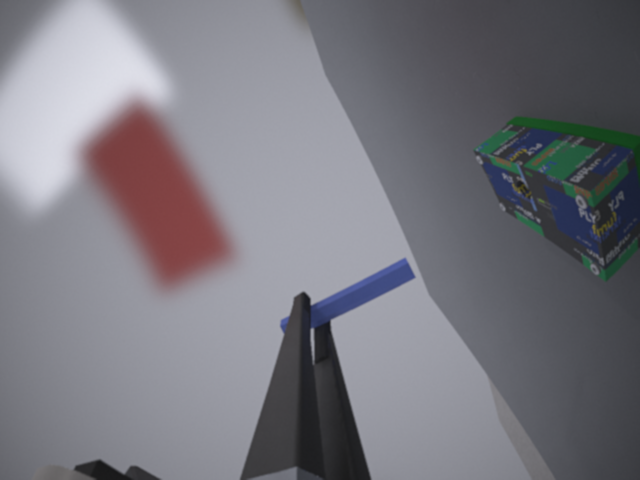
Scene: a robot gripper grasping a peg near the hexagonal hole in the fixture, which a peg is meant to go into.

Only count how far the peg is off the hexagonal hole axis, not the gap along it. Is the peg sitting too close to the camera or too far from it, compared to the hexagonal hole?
Too close
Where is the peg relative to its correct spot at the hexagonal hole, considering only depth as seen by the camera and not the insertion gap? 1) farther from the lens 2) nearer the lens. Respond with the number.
2
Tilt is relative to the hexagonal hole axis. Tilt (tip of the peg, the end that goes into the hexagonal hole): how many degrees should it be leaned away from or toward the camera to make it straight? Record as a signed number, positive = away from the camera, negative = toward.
-3°
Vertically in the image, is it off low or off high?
High
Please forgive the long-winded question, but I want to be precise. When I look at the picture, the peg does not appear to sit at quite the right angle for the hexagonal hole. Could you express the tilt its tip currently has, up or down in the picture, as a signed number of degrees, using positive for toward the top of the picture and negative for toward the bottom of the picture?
-6°
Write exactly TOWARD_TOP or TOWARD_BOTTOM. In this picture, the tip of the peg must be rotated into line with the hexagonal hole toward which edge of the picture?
TOWARD_TOP
